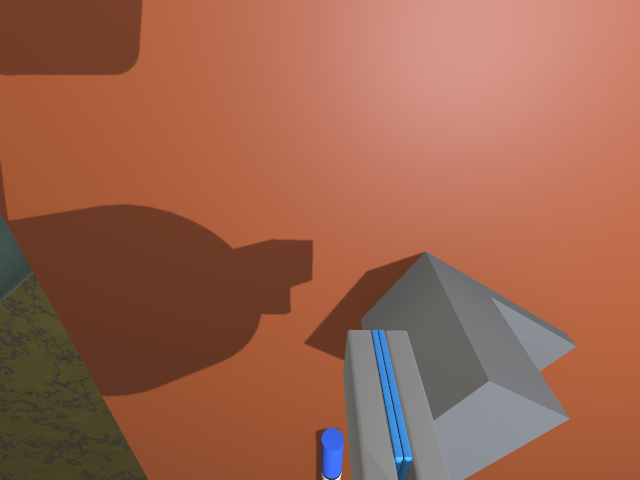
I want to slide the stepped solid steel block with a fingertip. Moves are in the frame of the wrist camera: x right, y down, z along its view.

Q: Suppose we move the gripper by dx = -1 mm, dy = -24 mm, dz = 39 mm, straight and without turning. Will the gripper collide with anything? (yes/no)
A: no

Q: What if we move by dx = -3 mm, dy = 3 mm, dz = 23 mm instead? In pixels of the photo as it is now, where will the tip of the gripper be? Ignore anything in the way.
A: (356, 341)

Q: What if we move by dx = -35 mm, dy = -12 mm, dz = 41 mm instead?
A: (281, 296)
